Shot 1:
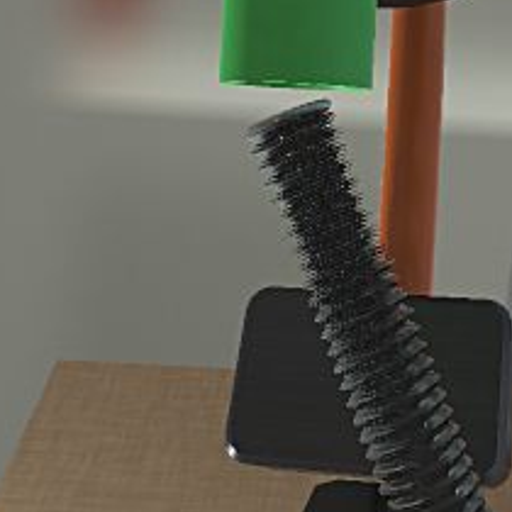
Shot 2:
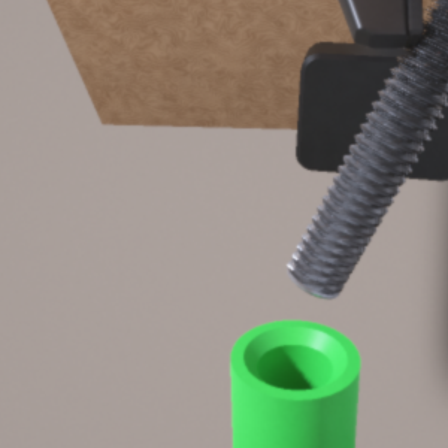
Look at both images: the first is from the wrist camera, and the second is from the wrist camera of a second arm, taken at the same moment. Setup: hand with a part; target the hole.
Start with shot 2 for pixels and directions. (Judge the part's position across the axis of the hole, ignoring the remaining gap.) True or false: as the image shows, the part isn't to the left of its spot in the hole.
True

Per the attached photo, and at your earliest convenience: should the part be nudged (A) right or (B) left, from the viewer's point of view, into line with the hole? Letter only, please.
B

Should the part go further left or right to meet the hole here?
left

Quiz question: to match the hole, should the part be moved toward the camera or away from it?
Toward it

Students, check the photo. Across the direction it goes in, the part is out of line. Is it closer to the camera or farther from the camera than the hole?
Farther

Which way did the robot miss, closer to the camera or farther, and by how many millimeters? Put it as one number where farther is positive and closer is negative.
+15.1 mm

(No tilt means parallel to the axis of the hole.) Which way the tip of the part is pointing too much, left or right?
It points too much to the left.

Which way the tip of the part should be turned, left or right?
It should be turned to the right.
